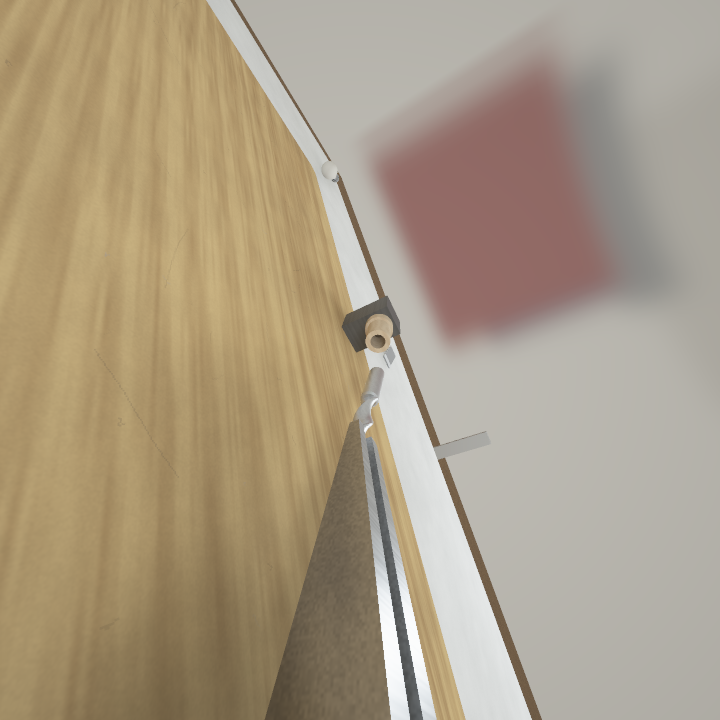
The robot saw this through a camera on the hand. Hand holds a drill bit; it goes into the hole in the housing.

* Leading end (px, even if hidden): [377, 373]
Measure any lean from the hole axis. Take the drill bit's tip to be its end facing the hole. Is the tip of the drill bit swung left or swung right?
It's swung right.
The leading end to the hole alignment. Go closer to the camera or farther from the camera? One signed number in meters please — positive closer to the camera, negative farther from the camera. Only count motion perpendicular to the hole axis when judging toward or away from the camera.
+0.0073
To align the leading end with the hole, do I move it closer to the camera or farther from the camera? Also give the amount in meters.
0.0073 m closer
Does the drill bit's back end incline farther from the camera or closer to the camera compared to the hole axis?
Closer
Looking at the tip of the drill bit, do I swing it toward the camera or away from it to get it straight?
Toward
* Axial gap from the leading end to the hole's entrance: 0.0337 m
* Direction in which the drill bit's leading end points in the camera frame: [0.16, -0.36, 0.92]
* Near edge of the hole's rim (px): [378, 334]
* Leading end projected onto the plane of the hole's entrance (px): [378, 350]
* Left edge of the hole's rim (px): [370, 341]
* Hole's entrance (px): [377, 341]
